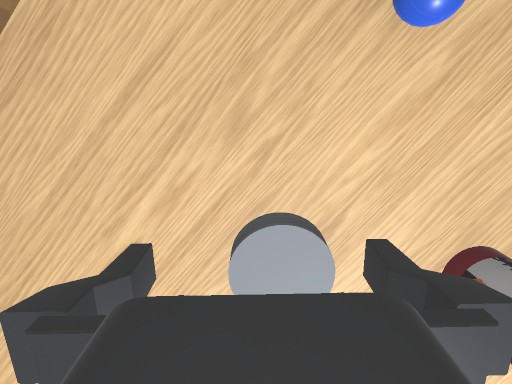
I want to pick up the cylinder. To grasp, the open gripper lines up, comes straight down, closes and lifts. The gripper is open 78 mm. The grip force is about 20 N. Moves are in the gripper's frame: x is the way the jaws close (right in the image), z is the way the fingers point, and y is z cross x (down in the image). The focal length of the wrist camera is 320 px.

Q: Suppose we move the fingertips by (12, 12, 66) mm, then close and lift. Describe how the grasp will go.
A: It slips out as the fingers close.

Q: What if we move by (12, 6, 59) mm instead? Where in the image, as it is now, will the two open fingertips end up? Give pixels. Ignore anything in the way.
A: (208, 219) and (349, 216)

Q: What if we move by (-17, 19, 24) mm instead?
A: (138, 273) and (307, 270)

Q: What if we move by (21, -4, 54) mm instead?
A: (223, 204) and (370, 201)

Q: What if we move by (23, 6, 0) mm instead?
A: (216, 275) and (423, 271)

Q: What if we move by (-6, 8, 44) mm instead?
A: (170, 233) and (322, 231)

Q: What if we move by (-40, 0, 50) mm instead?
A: (105, 216) and (255, 213)

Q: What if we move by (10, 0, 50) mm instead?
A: (201, 214) and (351, 211)

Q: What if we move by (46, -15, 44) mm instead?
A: (272, 189) and (431, 186)
